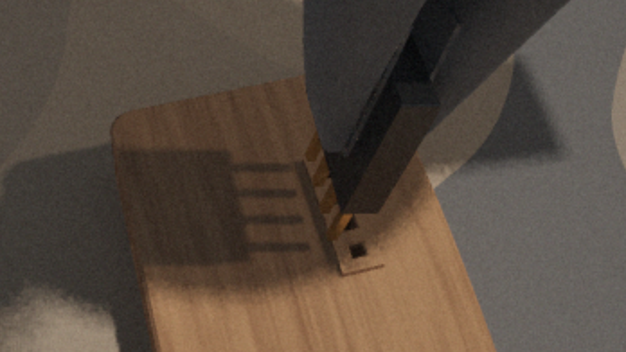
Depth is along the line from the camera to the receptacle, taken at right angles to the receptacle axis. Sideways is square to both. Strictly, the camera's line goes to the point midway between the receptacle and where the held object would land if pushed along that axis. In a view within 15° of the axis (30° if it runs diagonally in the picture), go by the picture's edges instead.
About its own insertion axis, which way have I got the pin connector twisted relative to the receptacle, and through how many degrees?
Clockwise, through 4.1 degrees.
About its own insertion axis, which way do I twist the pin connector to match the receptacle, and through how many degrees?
Counterclockwise, through 4.1 degrees.
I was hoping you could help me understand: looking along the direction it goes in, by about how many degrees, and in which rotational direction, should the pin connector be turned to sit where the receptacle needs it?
4.1° counterclockwise
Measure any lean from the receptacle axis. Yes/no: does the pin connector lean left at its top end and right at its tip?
no
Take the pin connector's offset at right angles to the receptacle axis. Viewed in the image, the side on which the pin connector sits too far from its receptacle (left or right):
Left
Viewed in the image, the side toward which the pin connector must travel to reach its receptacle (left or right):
Right
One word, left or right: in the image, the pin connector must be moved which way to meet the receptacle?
right
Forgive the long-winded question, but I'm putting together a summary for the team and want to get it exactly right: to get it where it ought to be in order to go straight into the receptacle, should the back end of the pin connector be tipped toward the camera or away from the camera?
Toward
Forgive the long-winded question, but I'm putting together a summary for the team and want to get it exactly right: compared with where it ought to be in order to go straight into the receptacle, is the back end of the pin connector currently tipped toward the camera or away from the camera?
Away
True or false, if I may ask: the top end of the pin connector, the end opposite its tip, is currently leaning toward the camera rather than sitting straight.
False
